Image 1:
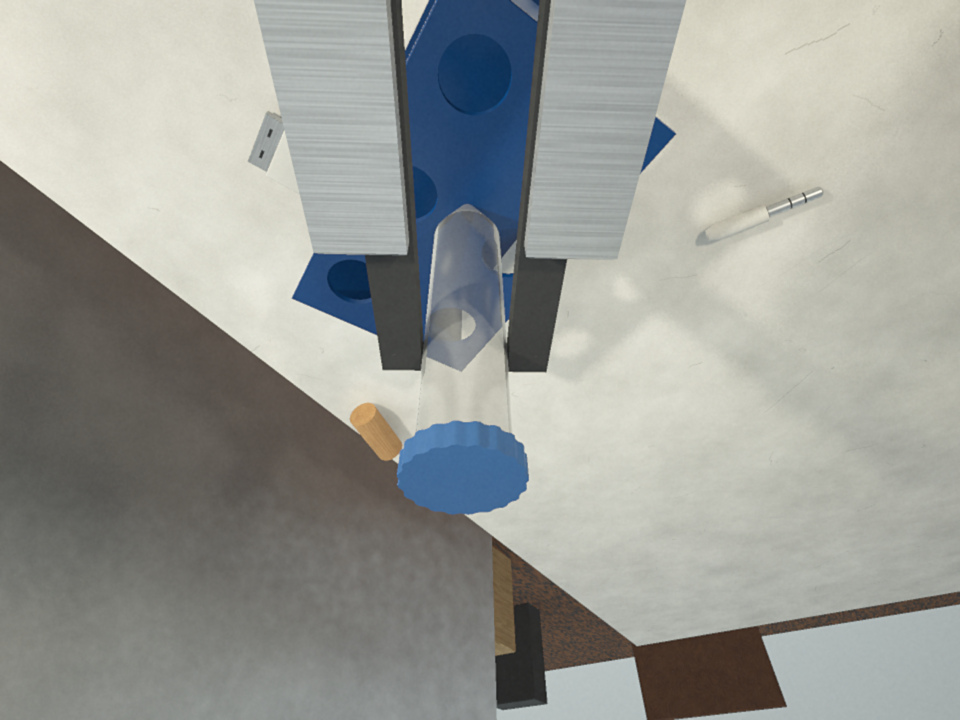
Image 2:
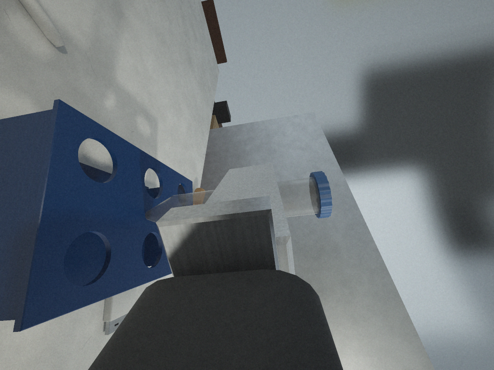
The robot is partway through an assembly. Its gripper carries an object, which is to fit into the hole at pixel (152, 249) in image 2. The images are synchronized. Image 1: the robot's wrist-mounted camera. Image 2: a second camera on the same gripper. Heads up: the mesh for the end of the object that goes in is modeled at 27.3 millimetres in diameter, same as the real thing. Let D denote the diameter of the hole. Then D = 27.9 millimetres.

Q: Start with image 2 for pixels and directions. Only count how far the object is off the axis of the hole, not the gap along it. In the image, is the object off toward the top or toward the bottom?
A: Top
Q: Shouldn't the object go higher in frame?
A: No
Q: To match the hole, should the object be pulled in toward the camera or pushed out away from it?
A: Pushed out
